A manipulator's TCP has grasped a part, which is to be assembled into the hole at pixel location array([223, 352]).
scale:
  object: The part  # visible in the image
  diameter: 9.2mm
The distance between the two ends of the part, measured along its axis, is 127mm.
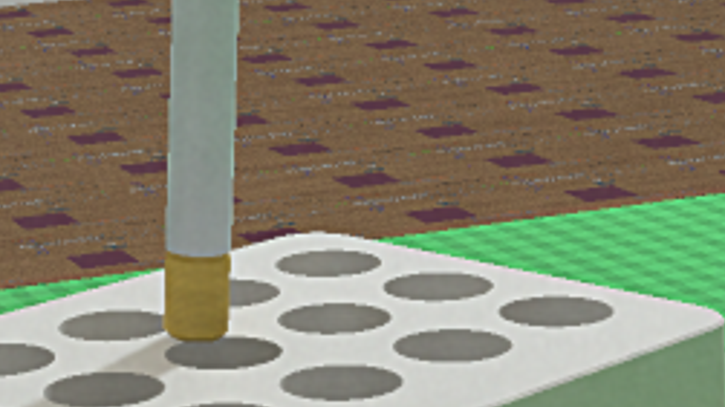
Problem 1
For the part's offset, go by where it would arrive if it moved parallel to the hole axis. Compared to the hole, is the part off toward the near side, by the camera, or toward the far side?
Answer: Toward the far side, 7.9 mm.
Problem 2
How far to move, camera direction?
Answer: 7.9 mm toward the camera.
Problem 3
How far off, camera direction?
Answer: 7.9 mm too far from the camera.
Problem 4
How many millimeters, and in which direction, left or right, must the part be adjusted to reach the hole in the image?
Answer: 3.7 mm, right
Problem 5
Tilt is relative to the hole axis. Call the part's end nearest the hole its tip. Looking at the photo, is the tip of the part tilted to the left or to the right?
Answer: To the left.
